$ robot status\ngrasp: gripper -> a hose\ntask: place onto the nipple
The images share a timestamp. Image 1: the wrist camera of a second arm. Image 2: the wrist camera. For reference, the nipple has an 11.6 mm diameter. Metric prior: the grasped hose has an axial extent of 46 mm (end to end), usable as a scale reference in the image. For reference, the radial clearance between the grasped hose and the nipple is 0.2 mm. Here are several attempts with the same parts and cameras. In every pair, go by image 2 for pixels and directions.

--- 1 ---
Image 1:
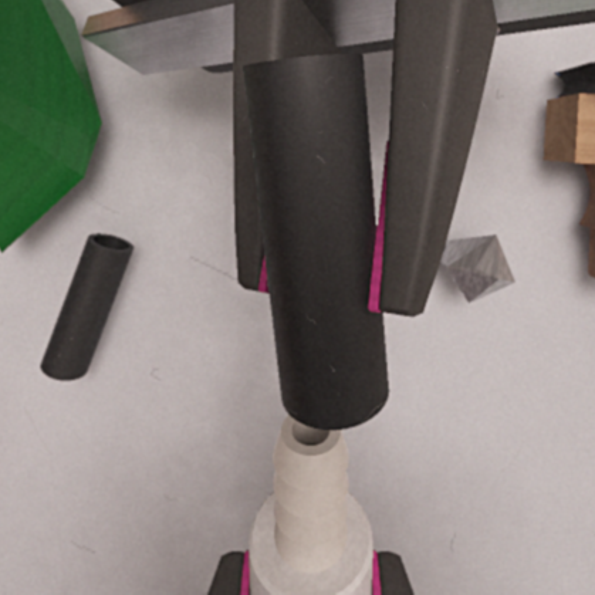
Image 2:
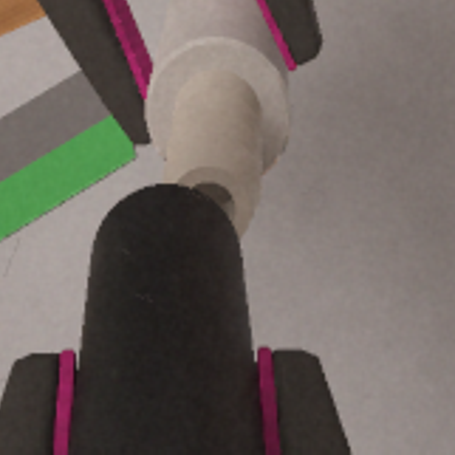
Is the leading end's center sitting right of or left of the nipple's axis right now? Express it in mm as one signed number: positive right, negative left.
-3.9
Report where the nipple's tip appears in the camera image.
(209, 208)
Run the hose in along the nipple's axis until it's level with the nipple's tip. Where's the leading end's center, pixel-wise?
(174, 206)

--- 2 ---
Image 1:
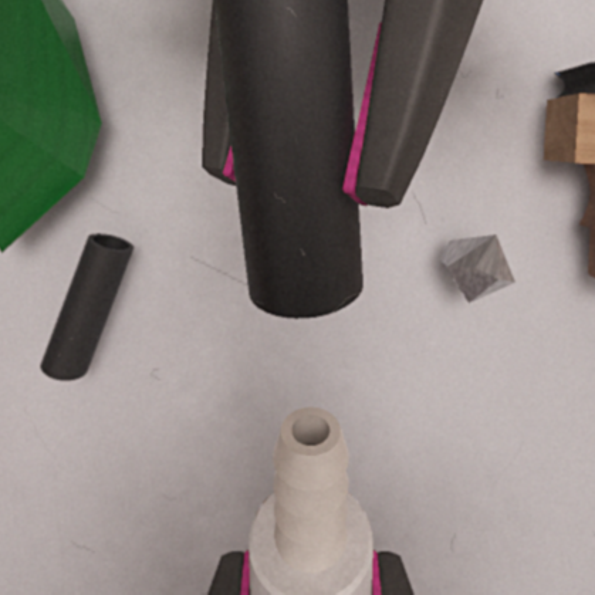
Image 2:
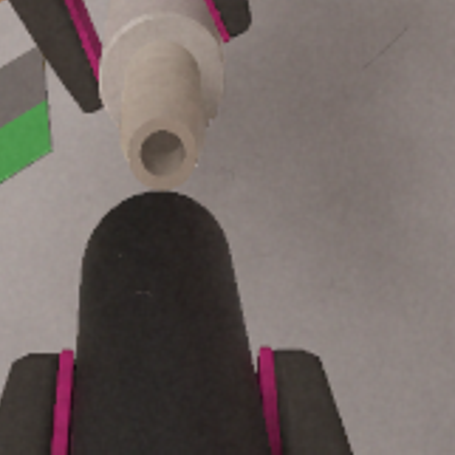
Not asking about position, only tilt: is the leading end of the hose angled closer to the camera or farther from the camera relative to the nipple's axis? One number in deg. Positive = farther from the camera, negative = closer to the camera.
+3
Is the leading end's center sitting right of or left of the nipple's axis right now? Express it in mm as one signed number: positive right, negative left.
-0.5
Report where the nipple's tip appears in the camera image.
(162, 153)
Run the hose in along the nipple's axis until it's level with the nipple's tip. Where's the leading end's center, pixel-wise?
(158, 134)
